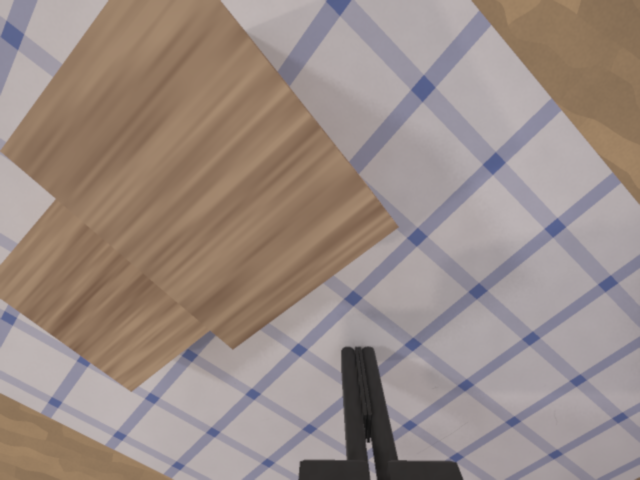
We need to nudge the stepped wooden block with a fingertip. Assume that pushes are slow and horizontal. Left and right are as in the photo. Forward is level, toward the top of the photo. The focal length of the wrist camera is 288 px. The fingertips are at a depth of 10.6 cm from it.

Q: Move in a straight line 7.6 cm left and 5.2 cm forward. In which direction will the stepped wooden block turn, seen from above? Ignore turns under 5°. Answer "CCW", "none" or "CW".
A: CW
